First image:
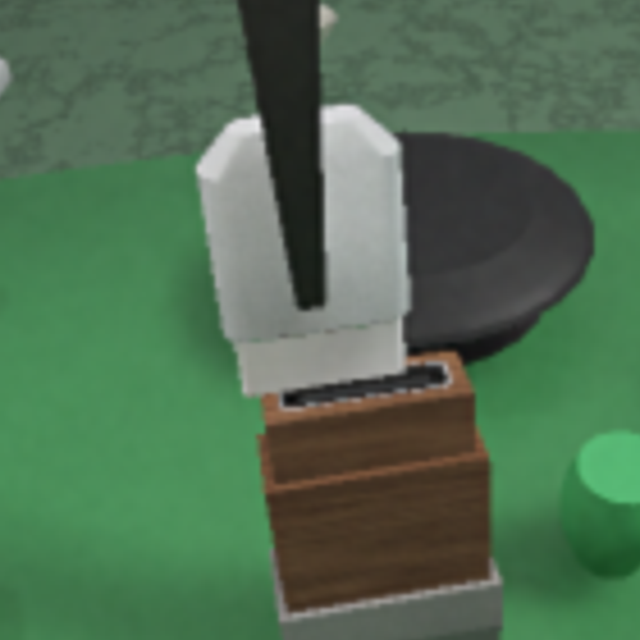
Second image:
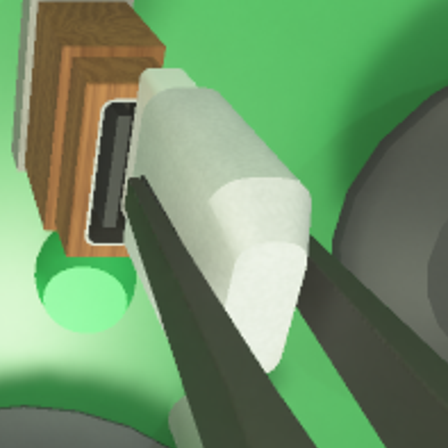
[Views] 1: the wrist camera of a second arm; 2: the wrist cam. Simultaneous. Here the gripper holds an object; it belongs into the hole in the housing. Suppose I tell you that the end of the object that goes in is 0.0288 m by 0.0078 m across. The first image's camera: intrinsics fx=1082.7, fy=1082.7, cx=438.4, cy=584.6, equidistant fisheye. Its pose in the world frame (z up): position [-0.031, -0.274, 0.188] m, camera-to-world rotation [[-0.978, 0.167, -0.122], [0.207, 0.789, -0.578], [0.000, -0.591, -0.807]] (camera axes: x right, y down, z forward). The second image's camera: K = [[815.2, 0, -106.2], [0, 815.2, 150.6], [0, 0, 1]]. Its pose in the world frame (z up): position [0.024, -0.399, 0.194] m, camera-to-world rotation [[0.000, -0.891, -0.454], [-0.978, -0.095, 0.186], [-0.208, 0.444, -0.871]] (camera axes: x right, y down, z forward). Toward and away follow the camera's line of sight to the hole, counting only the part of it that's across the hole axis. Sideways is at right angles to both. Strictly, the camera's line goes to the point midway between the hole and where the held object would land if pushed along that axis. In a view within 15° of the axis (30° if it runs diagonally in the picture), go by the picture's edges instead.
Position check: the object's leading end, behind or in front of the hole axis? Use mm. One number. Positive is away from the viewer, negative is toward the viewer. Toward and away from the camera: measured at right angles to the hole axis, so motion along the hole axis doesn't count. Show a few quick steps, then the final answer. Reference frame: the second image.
The second image: leading end at (151, 144), hole at (117, 175)
The first image: leading end at (323, 375), hole at (363, 384)
Let g be the gap along the axis, d the offset away from the second image's camera, and s the offset to the right in the second image
s ≈ 7.9 mm
In the second image it looks -2.5 mm out along the axis: 0.53 g + 0.84 d - 0.04 s = -2.5
In the first image it looks 2.5 mm out along the axis: 0.86 g + 0.32 d + 0.41 s = 2.5
Solving: g = 0.1 mm, d = -2.7 mm
=> -2.7

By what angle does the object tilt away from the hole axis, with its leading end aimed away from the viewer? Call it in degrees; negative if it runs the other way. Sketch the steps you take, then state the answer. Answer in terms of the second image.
Leading end at (151, 144)
30 mm back along its center line: (210, 236)
If it were straight, that would be at (210, 236)
The difference has a component of 0.0 px toward the viewer
At about 5.61 px/mm, that's 0.0 / 5.61 = 0.0 mm
Its rear end leans asin(0.0 / 30) = 0° that way
=> 0
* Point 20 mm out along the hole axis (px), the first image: (353, 281)
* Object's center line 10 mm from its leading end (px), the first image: (317, 325)
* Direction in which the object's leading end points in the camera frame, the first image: [0.04, 0.74, 0.67]
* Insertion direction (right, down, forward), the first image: [0.04, 0.74, 0.67]
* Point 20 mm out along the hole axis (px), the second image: (148, 236)
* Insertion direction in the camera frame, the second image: [0.00, -0.45, 0.89]
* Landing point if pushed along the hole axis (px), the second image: (151, 143)
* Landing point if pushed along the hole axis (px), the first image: (323, 375)

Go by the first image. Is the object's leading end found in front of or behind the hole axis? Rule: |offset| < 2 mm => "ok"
Behind
